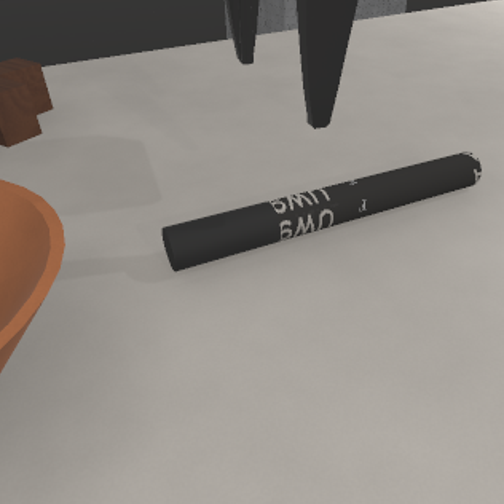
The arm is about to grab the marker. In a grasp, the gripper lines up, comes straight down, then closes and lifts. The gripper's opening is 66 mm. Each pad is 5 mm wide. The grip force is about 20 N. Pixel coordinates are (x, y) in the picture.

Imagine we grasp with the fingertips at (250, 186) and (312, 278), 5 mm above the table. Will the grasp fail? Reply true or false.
false
